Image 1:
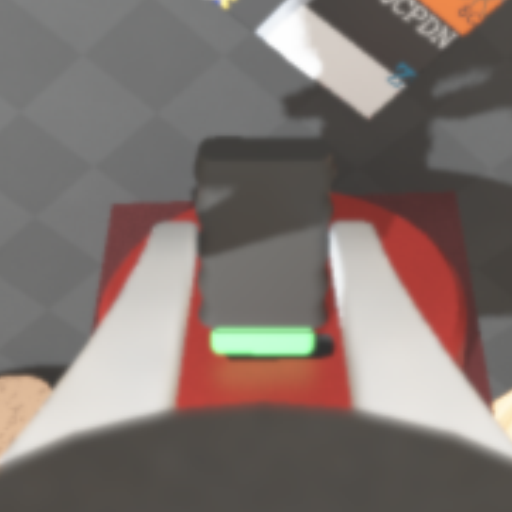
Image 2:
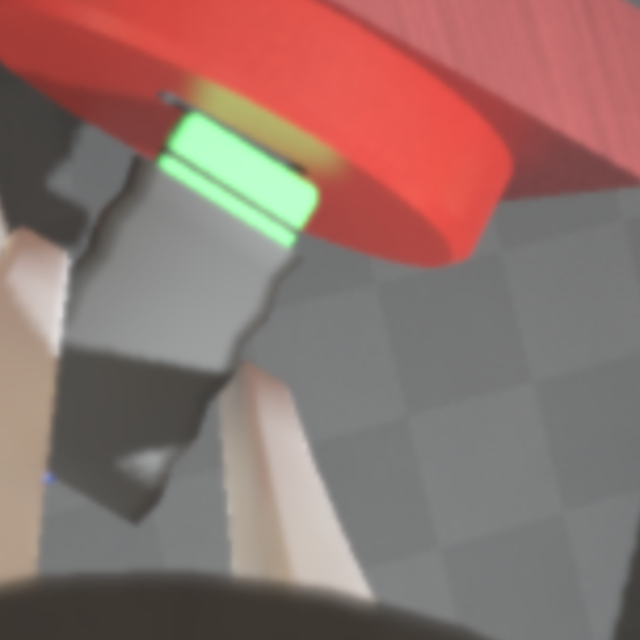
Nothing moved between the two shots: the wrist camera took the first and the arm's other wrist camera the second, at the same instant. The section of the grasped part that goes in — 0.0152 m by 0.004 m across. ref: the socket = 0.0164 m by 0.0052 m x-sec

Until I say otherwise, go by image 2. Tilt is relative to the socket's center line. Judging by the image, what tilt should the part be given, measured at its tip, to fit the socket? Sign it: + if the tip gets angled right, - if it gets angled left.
-3.4°
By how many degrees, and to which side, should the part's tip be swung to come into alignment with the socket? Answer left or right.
3.4 degrees, left
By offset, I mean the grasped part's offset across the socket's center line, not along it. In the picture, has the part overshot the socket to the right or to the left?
It has overshot to the right.
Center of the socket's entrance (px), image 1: (279, 347)
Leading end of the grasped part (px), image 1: (263, 343)
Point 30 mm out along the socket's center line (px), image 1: (269, 191)
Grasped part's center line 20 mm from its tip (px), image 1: (263, 241)
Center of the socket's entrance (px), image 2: (232, 133)
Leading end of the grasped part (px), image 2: (251, 153)
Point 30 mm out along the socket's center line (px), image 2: (87, 412)
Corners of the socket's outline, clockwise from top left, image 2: (152, 94), (164, 89), (314, 172), (298, 175)
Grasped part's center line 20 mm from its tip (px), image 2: (144, 331)
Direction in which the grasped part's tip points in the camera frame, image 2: [0.51, -0.85, 0.11]
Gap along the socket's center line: 0.8 mm
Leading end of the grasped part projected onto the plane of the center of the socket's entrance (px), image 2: (255, 145)
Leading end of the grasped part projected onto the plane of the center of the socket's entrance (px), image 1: (263, 347)
